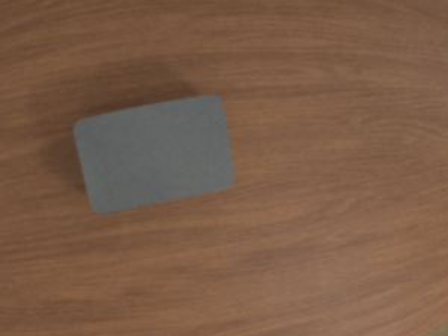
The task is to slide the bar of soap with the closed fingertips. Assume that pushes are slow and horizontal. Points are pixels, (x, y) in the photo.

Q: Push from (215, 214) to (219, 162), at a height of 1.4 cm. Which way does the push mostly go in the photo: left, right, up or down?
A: up

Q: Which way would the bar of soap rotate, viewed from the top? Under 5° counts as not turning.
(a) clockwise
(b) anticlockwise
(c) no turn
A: b
